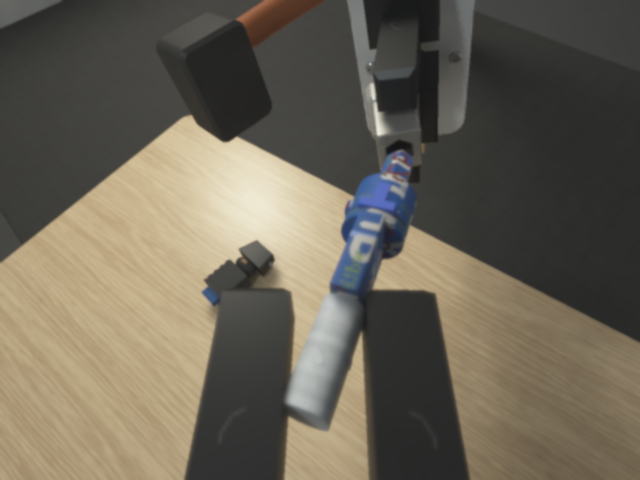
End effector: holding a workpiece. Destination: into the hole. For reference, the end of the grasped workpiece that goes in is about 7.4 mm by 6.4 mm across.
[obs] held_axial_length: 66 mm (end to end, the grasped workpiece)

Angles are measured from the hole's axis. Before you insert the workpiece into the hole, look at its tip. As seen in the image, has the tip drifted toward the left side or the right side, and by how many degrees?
The right side, 19 degrees
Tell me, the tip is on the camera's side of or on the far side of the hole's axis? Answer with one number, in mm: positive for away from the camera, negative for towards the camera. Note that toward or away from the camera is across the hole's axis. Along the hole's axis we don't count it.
-5.8
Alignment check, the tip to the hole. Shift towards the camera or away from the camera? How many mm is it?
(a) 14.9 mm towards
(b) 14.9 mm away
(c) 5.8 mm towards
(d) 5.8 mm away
d
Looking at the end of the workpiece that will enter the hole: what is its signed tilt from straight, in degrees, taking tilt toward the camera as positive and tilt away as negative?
-6°
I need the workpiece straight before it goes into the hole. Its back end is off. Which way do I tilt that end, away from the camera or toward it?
Away from the camera.
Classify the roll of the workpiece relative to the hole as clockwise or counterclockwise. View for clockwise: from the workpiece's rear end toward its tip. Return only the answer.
clockwise
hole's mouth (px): (399, 151)
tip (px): (401, 157)
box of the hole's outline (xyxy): [386, 140, 413, 162]
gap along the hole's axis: 8.9 mm
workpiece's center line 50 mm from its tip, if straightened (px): (432, 347)
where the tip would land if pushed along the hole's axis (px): (398, 135)
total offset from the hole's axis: 5.8 mm
